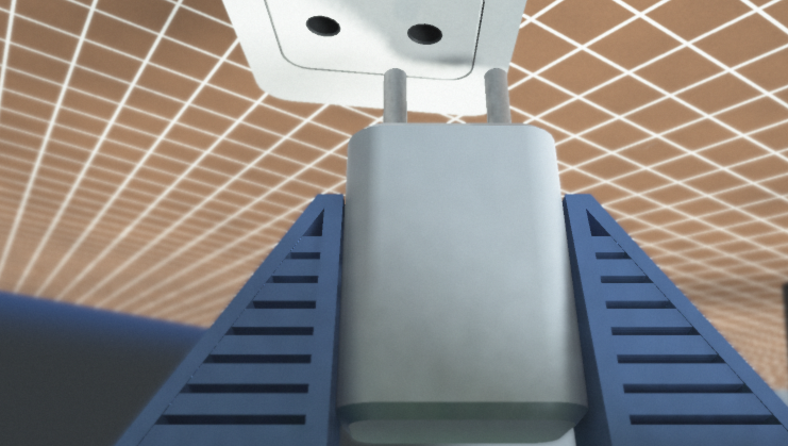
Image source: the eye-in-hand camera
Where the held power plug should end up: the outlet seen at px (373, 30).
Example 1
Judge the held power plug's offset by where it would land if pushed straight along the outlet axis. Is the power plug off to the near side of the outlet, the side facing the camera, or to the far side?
far
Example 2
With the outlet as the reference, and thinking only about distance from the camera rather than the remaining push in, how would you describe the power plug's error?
Further from the camera than the target
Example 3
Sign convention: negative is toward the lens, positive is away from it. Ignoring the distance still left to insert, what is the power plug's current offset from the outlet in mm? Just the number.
4.2
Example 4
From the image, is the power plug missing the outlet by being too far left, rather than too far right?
No
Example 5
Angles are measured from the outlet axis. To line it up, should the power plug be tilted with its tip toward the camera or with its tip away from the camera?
Tilt it 9° with its tip toward the camera.
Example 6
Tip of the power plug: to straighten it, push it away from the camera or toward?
Toward
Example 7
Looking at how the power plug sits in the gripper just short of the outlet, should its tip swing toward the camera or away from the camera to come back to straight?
Its tip should swing 9° toward the camera.
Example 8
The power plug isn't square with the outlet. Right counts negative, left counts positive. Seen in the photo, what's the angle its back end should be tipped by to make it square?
5°
